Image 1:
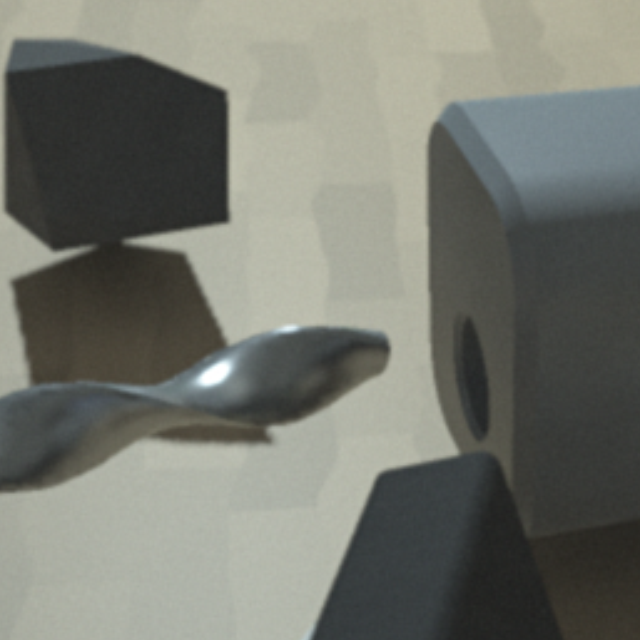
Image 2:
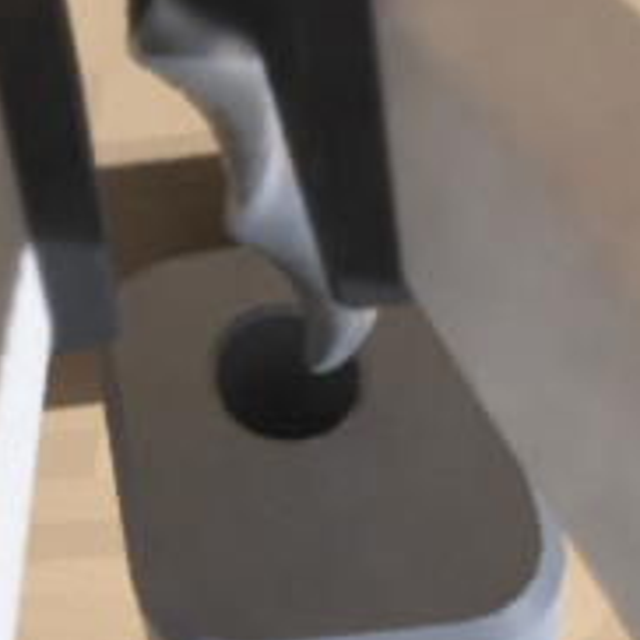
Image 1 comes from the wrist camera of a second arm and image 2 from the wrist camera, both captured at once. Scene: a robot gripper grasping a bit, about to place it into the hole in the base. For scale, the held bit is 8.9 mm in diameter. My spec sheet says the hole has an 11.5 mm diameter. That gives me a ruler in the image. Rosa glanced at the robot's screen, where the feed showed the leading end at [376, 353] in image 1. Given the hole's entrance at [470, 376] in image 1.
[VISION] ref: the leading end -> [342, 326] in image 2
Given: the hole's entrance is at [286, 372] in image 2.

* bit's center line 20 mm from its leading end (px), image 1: [172, 404]
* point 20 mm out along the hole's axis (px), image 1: [261, 406]
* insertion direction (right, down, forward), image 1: [0.93, -0.16, 0.32]
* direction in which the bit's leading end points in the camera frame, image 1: [0.84, -0.27, 0.46]
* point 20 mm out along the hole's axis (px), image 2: [270, 238]
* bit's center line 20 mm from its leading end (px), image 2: [274, 191]
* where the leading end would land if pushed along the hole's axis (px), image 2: [346, 378]
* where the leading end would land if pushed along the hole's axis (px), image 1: [458, 342]
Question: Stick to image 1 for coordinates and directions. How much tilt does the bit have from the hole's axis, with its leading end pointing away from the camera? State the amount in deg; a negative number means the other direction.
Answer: 10
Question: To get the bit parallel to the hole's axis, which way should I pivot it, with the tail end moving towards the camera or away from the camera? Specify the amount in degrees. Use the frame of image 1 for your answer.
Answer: 10° away
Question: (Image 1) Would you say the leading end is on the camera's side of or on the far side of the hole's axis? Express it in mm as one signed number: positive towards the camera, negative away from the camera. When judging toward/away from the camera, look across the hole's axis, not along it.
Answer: -3.1
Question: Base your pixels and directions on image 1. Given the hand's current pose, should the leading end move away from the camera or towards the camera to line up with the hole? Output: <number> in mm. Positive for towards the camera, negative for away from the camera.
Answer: 3.1
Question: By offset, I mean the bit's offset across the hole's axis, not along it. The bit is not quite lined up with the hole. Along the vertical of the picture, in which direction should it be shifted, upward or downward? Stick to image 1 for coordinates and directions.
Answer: Downward
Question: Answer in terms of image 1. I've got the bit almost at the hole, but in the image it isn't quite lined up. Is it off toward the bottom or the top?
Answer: top
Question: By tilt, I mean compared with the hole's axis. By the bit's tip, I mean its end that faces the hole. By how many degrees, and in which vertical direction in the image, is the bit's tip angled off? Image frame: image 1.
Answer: 6° up
